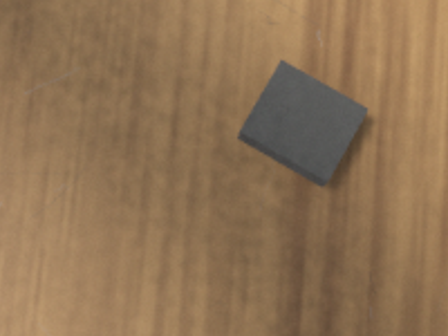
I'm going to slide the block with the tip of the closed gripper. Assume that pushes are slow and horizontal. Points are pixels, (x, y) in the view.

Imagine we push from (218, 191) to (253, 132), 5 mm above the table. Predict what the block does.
It slides, and turns clockwise by about 30° (seen from above).
